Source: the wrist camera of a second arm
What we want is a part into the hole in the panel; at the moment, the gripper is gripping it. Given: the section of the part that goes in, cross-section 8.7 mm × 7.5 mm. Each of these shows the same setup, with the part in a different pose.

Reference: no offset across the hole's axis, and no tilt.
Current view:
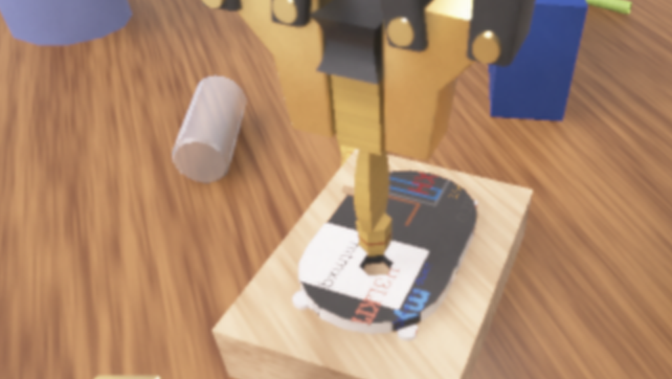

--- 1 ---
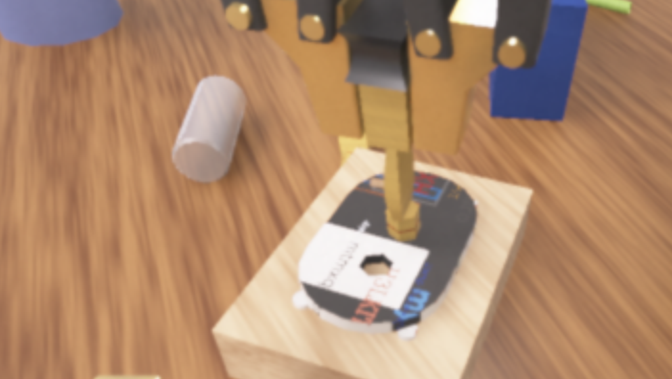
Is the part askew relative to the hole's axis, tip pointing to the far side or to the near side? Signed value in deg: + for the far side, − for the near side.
5.2
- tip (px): [404, 231]
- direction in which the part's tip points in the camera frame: [0.01, 0.61, 0.79]

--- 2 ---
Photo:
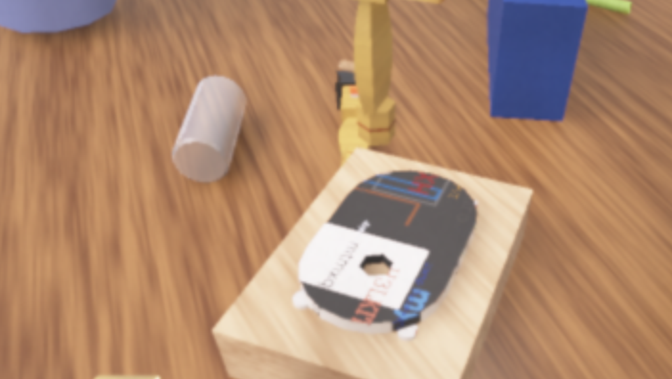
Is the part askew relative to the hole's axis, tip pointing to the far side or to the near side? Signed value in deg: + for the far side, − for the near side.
-0.1
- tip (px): [377, 136]
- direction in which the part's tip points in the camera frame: [-0.04, 0.69, 0.73]

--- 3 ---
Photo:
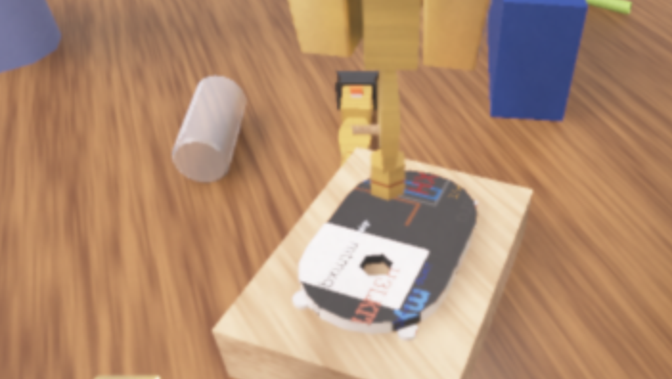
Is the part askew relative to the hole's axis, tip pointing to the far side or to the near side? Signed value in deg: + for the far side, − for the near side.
1.2
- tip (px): [387, 188]
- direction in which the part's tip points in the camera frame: [-0.08, 0.67, 0.74]

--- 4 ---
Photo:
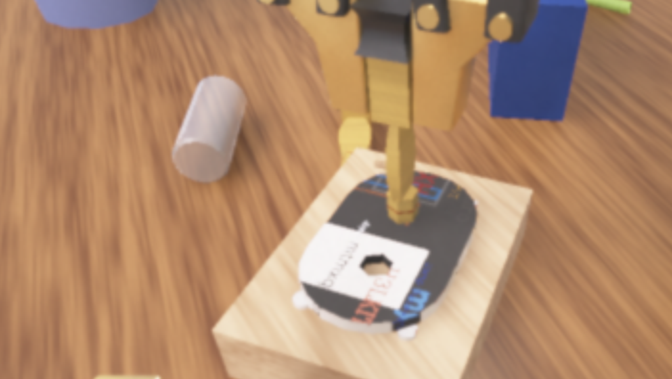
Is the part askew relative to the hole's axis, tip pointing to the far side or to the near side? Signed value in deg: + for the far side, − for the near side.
-0.7
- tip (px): [403, 215]
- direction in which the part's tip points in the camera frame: [-0.01, 0.69, 0.72]

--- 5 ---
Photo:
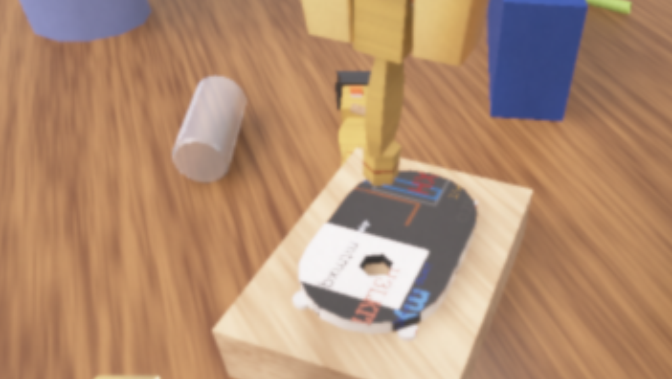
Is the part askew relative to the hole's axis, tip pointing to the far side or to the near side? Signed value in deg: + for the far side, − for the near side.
1.9
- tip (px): [380, 175]
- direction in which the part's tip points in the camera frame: [-0.13, 0.66, 0.74]

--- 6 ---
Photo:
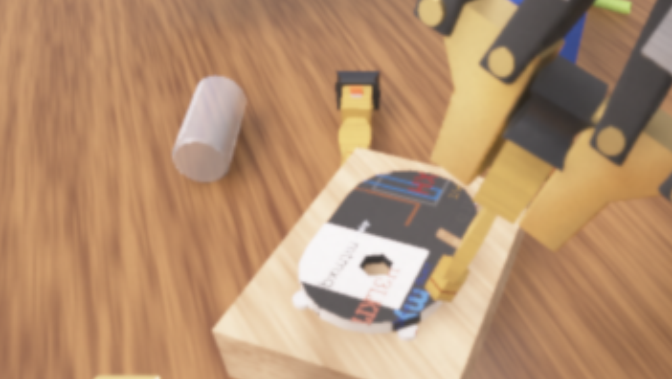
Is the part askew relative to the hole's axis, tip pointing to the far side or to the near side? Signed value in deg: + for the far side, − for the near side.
3.5
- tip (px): [440, 289]
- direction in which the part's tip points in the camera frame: [-0.39, 0.60, 0.70]

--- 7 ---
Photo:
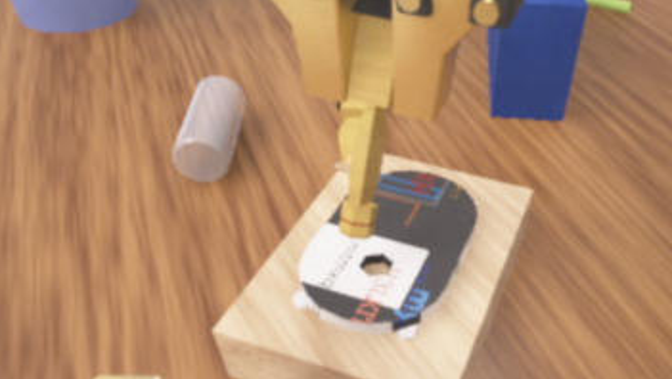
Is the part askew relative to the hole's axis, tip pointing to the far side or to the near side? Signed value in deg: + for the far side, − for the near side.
-25.2
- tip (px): [355, 235]
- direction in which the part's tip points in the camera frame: [-0.20, 0.92, 0.34]
